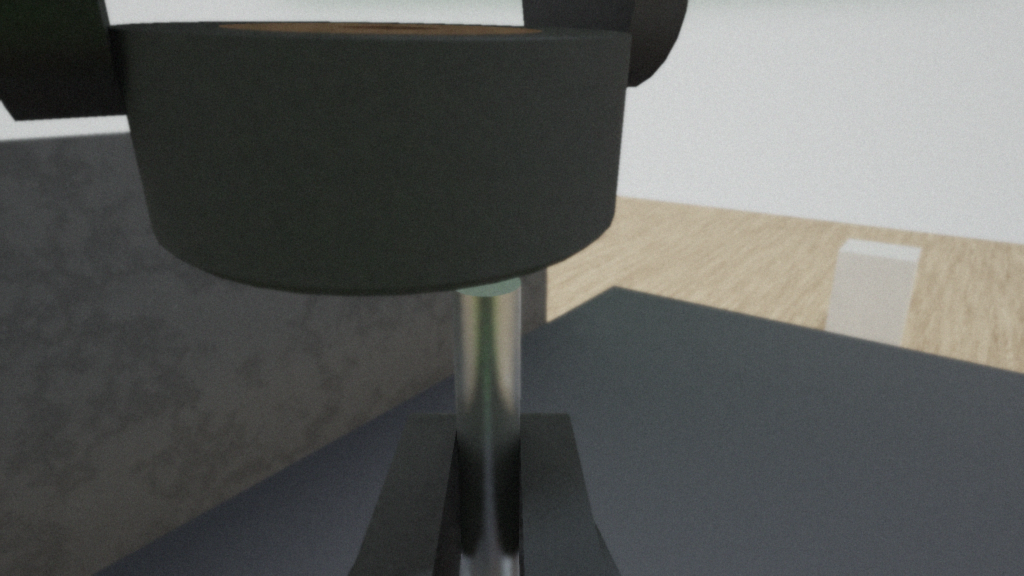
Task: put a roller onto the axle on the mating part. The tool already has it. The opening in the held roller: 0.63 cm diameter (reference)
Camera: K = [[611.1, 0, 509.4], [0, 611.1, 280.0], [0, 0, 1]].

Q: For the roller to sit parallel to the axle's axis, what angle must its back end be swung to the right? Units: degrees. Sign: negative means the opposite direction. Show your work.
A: Leading end at (398, 209)
10 mm back along its center line: (389, 63)
If it were straight, that would be at (387, 63)
The difference has a component of 2.5 px to the right
At about 15.35 px/mm, that's 2.5 / 15.35 = 0.2 mm
Its back end leans asin(0.2 / 10) = 1° that way, so its leading end points to the left
So: -1

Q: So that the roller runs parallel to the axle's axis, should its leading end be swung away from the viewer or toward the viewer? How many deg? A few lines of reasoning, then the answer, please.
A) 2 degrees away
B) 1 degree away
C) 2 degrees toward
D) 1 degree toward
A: If it were straight, the roller would be seen about 75° from end-on
It's seen about 73° from end-on
Its back end leans 75 - 73 = 2° toward the viewer, so its leading end points away from the viewer
So: C

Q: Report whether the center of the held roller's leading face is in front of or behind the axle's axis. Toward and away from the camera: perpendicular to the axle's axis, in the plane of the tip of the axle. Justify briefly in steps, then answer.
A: Leading end at (398, 209), axle at (486, 282)
Gap along the axis ≈ 7.7 mm
Pushed straight on, it lands at (404, 305)
Its miss has a component of 19.5 px toward the viewer
Scale that way ≈ 4.91 px/mm
Offset = 19.5 / 4.91 = 4.0 mm
So: In front
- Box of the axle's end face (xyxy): [451, 269, 520, 296]
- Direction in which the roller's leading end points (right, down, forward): [-0.02, 0.91, 0.41]
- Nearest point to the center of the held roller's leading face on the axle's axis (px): (484, 193)
